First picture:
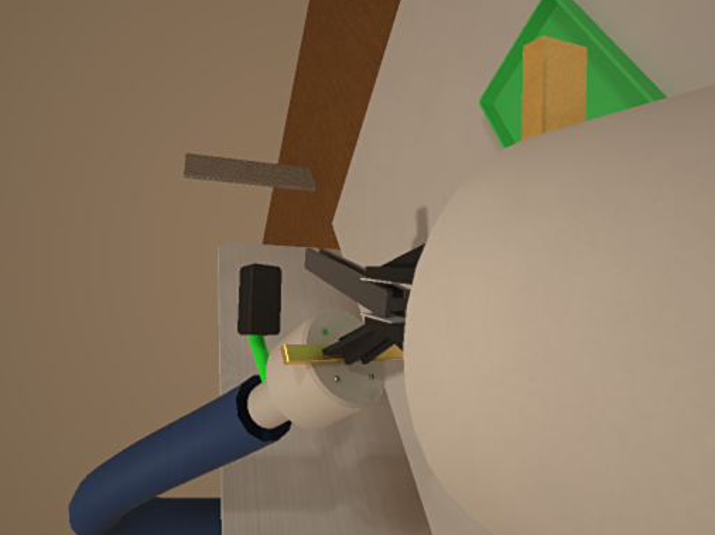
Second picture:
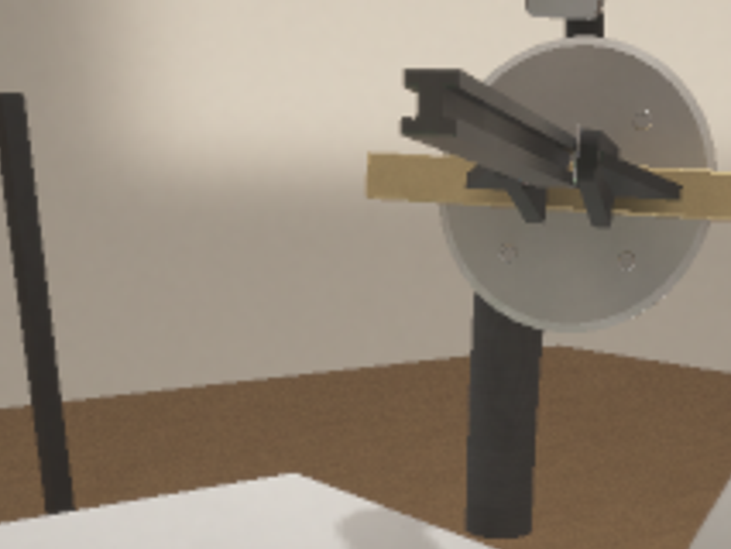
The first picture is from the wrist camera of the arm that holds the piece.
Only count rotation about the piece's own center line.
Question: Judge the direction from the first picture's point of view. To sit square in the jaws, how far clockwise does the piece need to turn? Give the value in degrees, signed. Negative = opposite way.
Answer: 0

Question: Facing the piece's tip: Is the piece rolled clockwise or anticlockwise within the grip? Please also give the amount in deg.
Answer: 0 degrees

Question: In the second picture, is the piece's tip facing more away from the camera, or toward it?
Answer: Toward

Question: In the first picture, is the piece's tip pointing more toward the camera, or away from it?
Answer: Away
